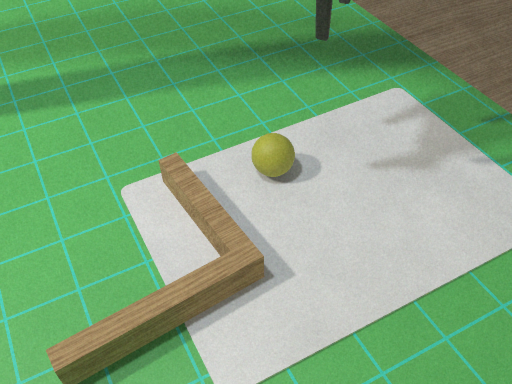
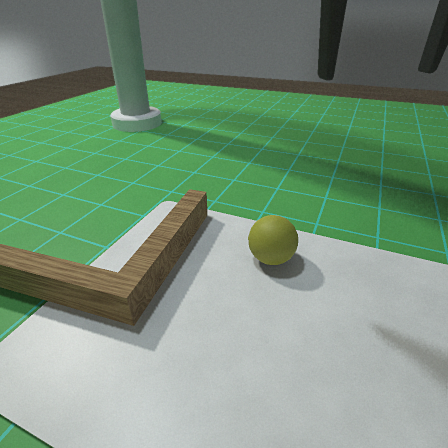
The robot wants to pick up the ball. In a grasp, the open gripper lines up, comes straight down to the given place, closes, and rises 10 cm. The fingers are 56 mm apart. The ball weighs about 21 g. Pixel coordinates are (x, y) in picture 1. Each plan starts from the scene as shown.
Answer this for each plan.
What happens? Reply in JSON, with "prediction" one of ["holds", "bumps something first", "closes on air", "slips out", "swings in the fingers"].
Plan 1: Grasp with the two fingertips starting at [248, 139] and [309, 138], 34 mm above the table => {"prediction": "slips out"}
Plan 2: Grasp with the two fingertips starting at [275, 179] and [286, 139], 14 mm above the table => {"prediction": "holds"}
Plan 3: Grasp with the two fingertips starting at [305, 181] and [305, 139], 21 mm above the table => {"prediction": "closes on air"}
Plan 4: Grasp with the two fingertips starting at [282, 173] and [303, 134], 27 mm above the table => {"prediction": "slips out"}
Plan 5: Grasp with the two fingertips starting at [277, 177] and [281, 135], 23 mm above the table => {"prediction": "holds"}
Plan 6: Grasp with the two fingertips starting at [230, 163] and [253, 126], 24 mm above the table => {"prediction": "closes on air"}
